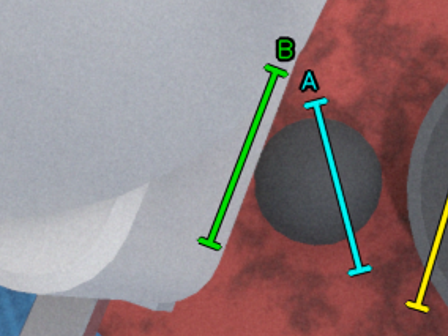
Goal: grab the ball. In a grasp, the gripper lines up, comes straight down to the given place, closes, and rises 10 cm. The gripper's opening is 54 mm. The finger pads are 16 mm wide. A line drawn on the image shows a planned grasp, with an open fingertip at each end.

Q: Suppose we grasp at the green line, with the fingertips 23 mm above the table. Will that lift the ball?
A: No
